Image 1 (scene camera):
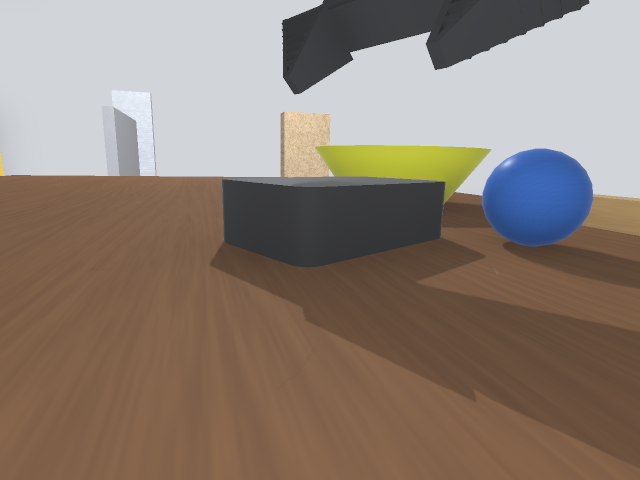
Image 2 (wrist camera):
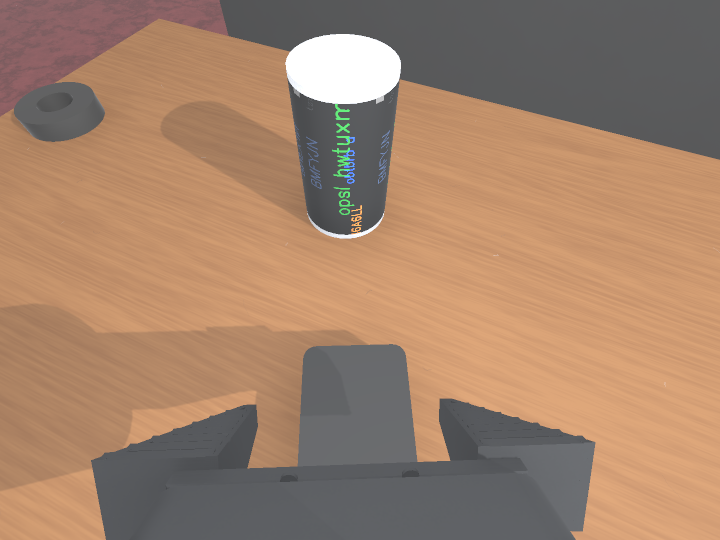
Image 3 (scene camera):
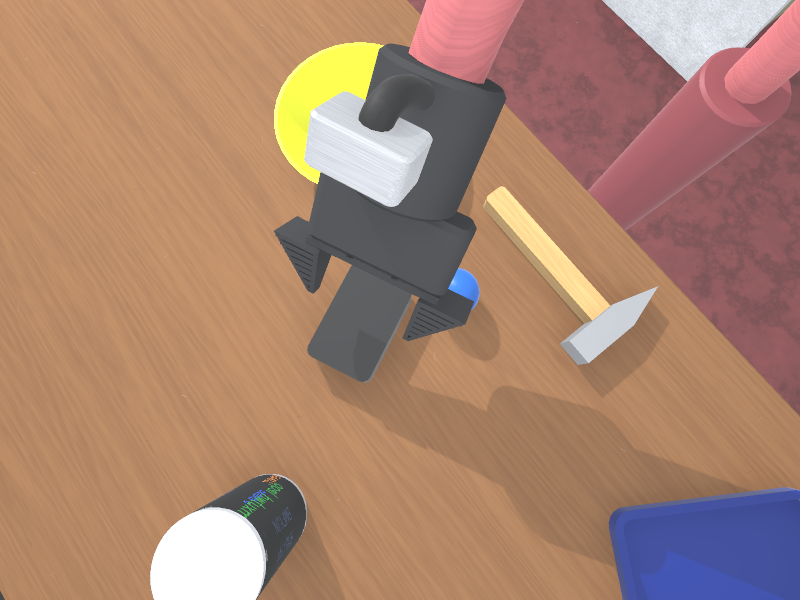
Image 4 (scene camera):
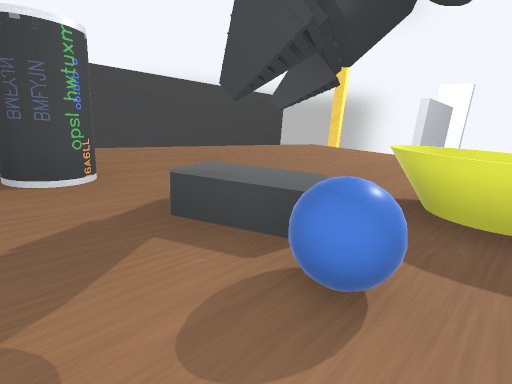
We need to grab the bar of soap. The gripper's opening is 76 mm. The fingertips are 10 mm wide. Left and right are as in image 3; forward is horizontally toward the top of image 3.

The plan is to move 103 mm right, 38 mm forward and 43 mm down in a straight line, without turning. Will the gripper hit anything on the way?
No
